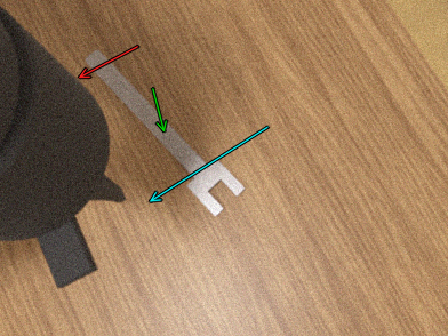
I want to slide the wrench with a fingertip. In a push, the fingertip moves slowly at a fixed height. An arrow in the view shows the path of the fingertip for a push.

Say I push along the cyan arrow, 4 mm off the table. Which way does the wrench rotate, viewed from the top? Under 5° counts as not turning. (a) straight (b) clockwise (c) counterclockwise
b
